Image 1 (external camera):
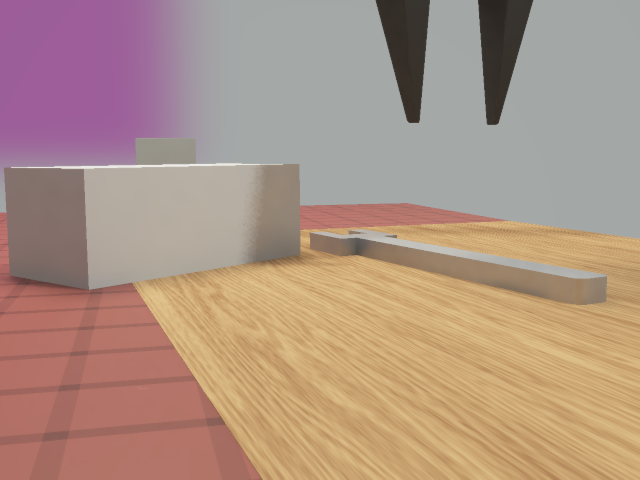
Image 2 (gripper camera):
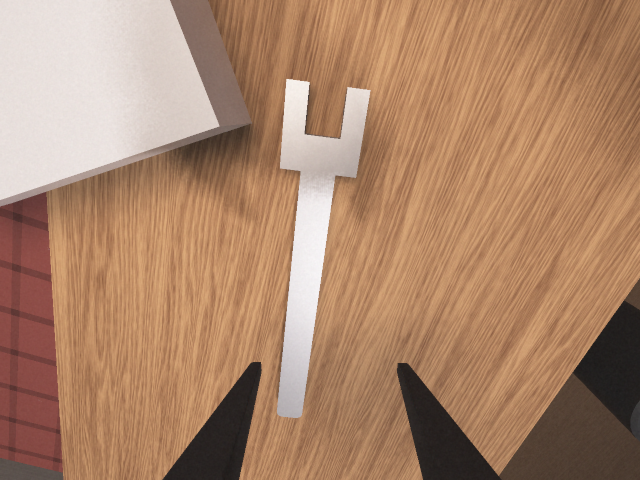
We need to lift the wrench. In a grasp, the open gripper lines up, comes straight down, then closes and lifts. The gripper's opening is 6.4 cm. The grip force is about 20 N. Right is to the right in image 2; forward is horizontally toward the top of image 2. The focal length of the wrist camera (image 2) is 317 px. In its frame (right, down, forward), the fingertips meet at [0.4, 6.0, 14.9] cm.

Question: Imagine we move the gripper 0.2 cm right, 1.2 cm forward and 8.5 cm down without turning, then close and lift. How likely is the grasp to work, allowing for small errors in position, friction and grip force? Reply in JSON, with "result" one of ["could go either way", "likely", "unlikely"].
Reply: {"result": "likely"}

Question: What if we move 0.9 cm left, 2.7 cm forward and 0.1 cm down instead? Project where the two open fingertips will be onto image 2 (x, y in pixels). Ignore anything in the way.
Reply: [237, 316] and [382, 316]

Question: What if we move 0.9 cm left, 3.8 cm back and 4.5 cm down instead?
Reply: [264, 361] and [363, 361]

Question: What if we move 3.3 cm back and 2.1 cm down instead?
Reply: [272, 384] and [384, 384]

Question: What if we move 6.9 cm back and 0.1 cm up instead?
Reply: [269, 466] and [386, 467]

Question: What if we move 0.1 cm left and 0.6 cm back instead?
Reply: [259, 376] and [392, 377]

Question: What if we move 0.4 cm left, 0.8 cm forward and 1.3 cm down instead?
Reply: [257, 334] and [385, 334]

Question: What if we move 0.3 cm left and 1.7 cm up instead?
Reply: [247, 396] and [399, 397]

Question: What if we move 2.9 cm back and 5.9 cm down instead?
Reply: [280, 335] and [374, 336]
